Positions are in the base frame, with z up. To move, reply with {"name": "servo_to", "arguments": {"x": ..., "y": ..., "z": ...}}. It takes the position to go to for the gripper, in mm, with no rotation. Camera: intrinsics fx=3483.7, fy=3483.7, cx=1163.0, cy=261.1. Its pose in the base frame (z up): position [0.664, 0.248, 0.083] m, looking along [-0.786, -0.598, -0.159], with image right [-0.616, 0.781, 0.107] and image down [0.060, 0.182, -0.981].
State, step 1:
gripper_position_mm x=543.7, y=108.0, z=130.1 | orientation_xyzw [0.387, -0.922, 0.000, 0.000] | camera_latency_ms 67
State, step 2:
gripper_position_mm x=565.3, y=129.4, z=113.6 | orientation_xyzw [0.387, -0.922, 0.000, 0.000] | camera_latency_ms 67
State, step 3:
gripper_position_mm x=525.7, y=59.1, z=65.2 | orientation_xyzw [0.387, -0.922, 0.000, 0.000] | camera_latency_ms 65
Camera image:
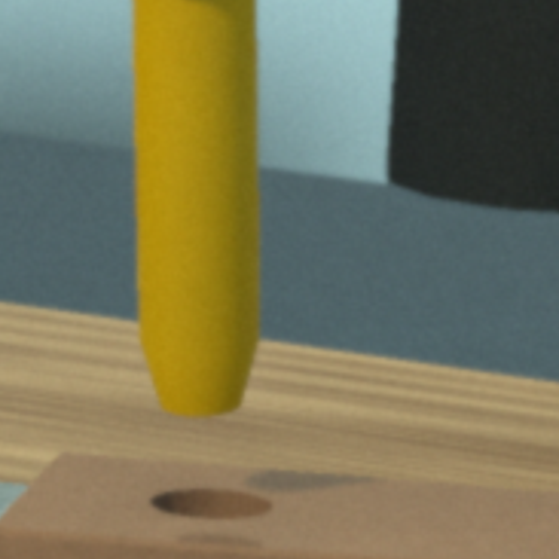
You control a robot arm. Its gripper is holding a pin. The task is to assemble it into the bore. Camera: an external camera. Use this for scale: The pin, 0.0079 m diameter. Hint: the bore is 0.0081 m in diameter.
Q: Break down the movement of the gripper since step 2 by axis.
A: x=-39.6, y=-70.3, z=-48.4
